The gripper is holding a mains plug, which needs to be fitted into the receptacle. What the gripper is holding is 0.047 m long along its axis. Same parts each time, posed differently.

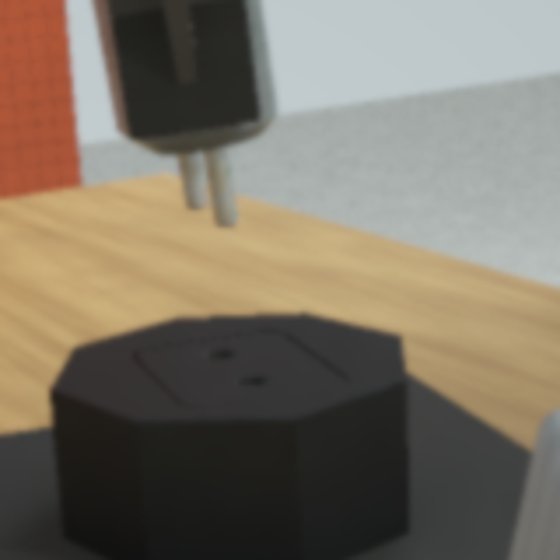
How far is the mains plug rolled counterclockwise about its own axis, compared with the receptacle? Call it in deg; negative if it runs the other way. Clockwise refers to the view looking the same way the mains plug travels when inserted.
-0.8
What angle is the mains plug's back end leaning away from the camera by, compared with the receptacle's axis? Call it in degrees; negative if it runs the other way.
-1.6
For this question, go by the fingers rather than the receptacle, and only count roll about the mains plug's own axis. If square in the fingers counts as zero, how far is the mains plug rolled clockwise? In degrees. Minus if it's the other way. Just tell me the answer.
-16.6
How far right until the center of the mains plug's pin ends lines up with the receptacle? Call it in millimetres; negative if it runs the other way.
+2.8
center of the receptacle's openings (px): [235, 366]

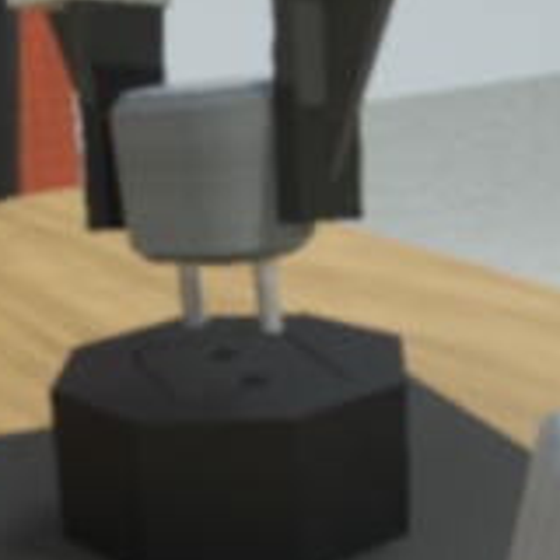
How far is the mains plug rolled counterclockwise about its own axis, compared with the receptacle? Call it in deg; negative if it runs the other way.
+32.5
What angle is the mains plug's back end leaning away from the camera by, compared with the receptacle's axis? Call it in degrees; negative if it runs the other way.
+3.0
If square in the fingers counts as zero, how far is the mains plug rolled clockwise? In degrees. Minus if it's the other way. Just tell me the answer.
+6.2
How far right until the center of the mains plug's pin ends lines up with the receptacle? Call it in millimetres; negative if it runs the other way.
+0.2
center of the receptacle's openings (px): [235, 366]

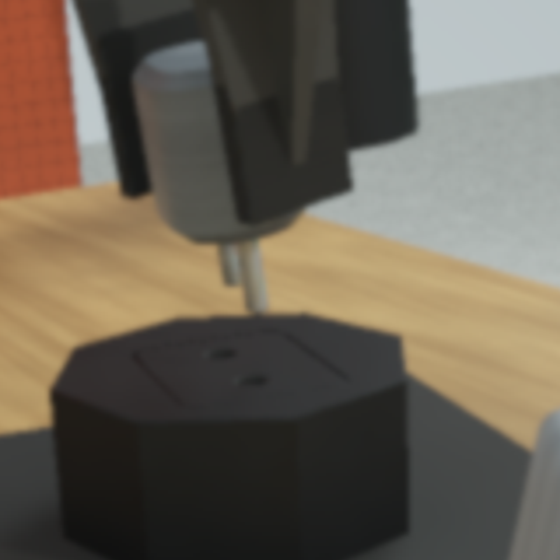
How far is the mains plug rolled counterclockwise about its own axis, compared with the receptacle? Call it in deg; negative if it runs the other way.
-5.2
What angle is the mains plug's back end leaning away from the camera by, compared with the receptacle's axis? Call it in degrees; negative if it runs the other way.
-2.6
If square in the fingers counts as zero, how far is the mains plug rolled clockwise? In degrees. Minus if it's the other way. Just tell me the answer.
+18.9
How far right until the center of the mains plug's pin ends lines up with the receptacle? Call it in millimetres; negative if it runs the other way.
-2.6
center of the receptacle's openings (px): [235, 366]

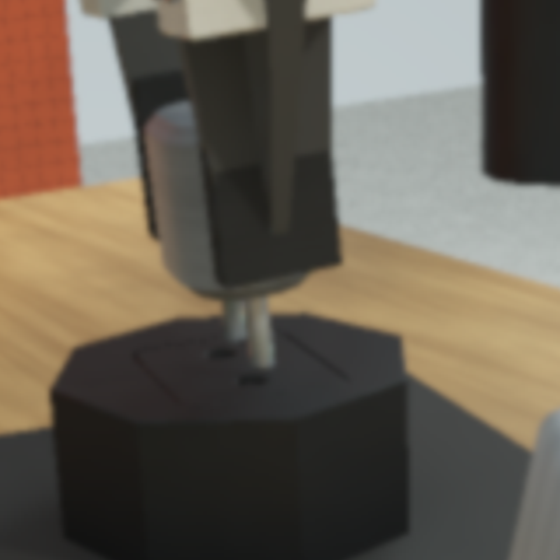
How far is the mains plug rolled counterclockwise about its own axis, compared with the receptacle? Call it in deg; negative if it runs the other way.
-3.5
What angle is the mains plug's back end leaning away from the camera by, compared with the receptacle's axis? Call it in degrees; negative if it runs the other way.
-1.0
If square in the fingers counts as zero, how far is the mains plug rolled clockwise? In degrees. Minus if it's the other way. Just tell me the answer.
+3.5
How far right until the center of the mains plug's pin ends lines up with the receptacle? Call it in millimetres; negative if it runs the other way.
-2.7
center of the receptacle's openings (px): [235, 366]

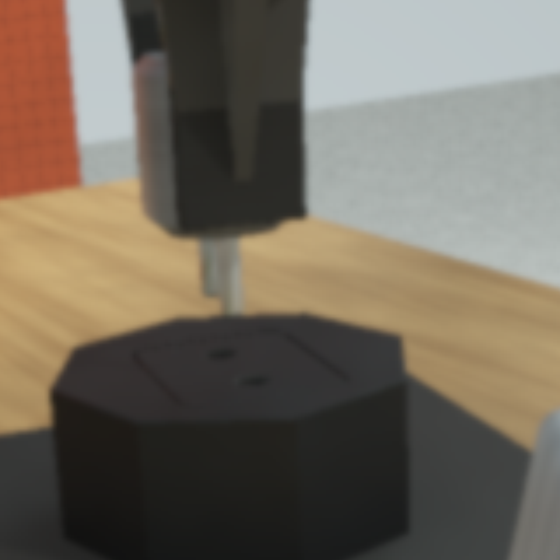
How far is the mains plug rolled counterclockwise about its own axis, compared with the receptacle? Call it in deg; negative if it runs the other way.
-6.6
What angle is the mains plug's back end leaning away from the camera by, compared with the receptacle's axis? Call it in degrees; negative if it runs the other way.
+3.1
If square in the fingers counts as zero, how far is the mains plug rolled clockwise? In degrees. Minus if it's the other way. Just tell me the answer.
0.0
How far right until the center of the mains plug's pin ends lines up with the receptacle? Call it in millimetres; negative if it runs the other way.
+1.9
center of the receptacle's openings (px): [235, 366]

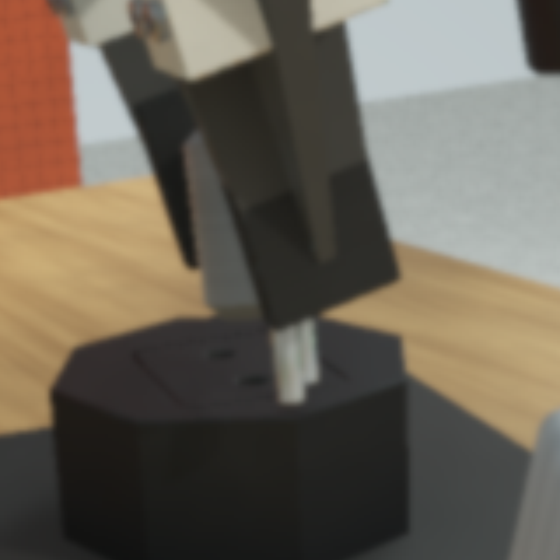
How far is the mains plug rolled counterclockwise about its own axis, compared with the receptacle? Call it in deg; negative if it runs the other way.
-27.8
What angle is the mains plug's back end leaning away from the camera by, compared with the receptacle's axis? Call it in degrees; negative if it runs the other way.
+9.7
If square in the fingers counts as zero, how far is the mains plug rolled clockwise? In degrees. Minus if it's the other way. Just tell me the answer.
+27.7
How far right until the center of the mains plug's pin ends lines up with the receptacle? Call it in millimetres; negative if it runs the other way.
-11.4
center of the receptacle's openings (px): [235, 366]

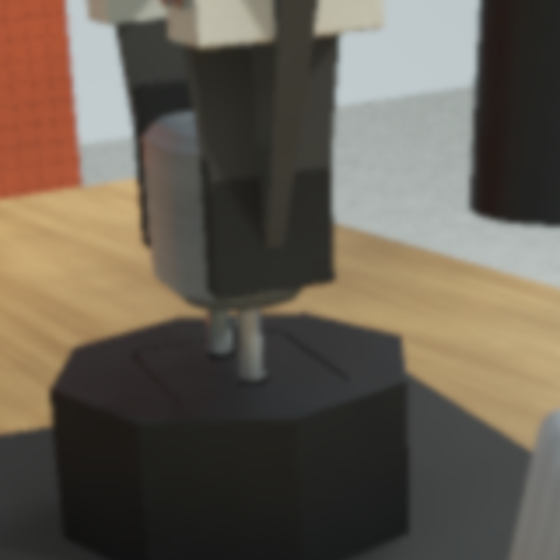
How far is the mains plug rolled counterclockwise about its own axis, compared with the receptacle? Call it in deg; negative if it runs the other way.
0.0
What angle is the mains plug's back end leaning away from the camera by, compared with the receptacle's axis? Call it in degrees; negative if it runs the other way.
0.0
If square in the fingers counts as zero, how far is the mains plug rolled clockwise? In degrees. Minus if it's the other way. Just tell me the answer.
0.0
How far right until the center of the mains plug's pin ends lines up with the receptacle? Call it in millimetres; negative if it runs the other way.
0.0
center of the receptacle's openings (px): [235, 366]

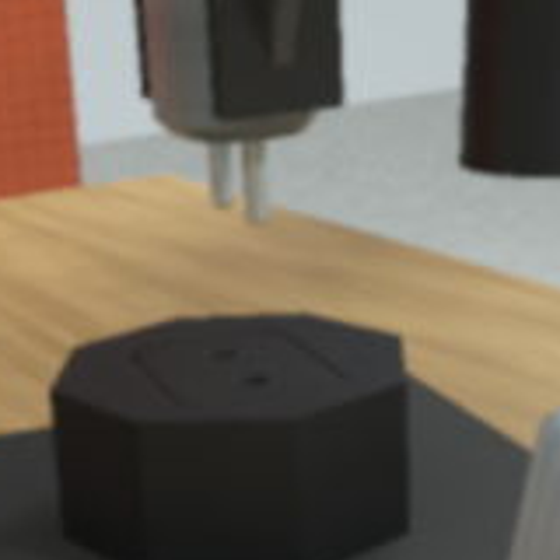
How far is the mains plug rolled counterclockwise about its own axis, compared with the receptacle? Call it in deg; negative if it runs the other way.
+1.0
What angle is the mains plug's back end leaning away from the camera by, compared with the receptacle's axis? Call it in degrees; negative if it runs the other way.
+1.6
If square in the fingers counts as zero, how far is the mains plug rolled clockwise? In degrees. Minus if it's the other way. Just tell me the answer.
0.0
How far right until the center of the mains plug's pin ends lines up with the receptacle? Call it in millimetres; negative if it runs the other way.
-2.3
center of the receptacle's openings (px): [235, 366]
